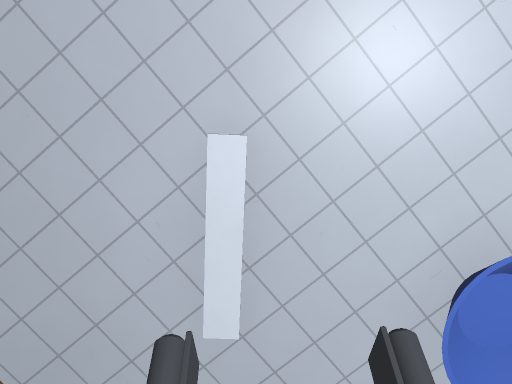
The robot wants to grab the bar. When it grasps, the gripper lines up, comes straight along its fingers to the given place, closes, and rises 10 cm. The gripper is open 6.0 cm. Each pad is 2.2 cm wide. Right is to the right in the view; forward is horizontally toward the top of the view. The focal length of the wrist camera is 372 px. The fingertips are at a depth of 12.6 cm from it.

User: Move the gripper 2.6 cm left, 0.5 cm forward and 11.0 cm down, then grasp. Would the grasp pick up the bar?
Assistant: Yes
